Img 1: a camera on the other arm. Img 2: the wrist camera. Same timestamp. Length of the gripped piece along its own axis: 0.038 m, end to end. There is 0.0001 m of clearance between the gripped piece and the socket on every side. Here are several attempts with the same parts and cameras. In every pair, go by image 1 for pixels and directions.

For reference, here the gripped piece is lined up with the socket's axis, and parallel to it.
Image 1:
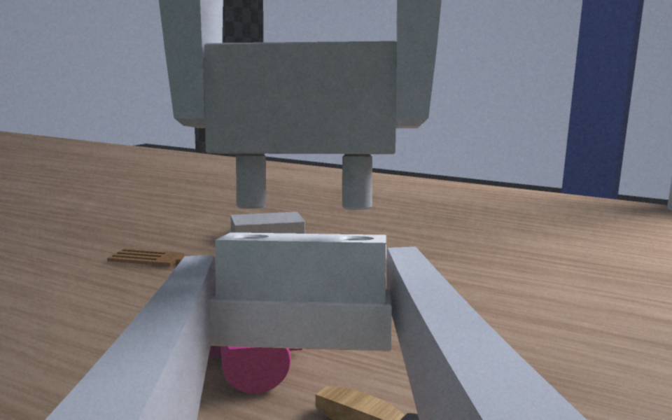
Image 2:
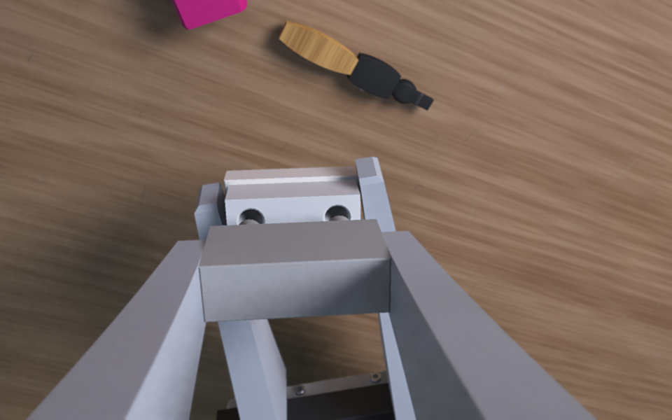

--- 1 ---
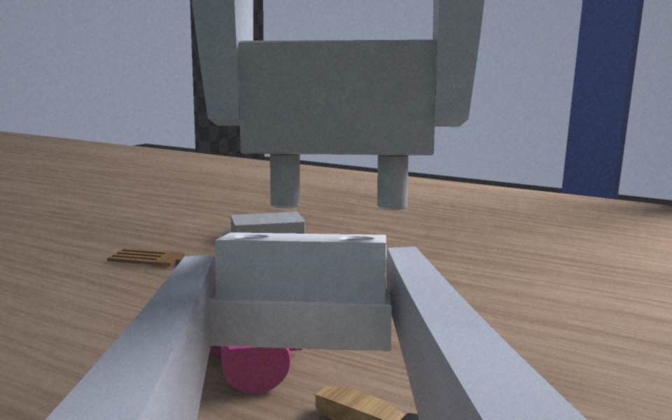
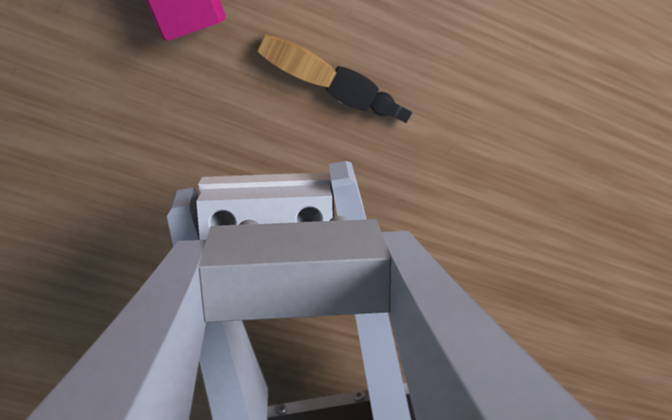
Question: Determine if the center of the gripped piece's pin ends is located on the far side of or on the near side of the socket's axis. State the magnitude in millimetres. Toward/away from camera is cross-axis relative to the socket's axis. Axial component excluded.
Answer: 1 mm to the near side
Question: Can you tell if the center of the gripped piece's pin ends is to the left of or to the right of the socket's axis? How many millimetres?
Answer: 8 mm right
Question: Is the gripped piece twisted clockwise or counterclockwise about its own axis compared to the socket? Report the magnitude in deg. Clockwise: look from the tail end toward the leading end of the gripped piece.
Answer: 0 degrees
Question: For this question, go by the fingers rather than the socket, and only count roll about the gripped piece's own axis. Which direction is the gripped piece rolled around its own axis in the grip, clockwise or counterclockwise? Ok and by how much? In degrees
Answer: 0 degrees
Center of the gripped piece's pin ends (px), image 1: (338, 207)
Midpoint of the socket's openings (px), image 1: (303, 237)
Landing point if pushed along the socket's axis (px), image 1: (338, 238)

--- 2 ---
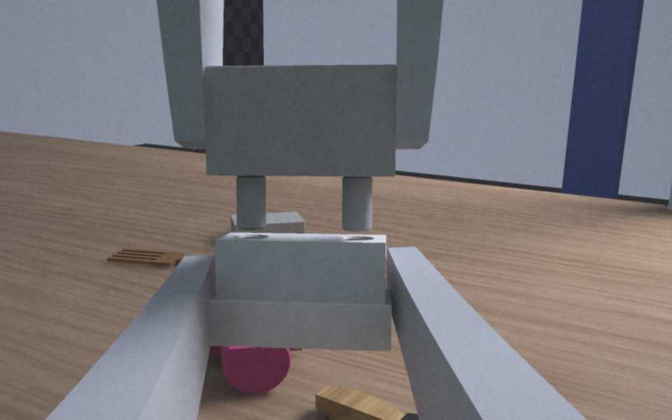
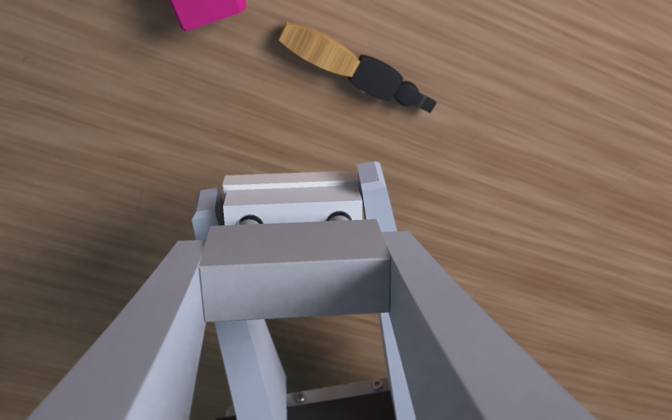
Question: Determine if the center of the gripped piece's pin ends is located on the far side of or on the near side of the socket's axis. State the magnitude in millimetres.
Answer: 0 mm
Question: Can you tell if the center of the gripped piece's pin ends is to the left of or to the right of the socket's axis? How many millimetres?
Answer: 0 mm
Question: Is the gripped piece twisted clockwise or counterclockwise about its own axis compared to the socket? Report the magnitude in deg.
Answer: 0 degrees
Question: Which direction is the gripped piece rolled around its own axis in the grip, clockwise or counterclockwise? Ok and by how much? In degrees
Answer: 0 degrees
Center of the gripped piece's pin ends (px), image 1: (303, 229)
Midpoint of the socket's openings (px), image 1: (303, 237)
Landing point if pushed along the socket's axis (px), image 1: (303, 237)

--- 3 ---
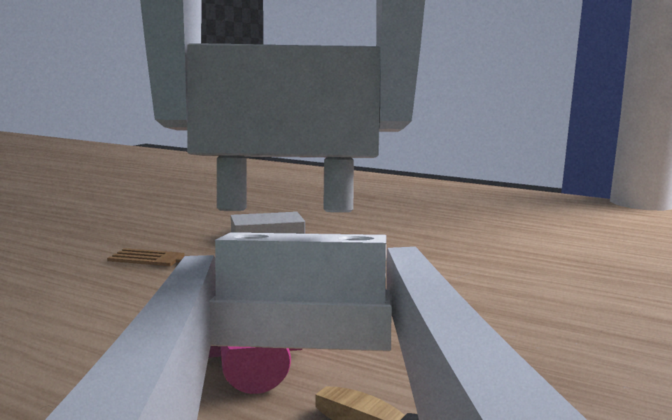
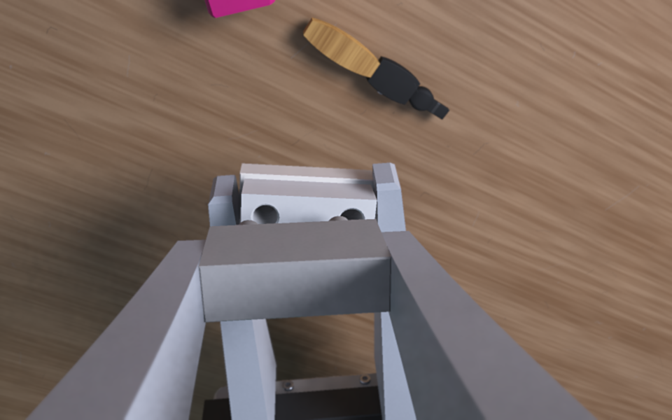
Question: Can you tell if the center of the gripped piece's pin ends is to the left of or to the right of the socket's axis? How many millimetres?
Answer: 5 mm left
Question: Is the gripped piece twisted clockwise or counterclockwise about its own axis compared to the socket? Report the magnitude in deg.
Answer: 5 degrees counterclockwise
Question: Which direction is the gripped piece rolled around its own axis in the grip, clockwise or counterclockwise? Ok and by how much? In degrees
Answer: 0 degrees
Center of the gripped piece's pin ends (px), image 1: (284, 211)
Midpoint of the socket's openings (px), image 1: (303, 237)
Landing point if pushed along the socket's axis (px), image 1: (285, 237)
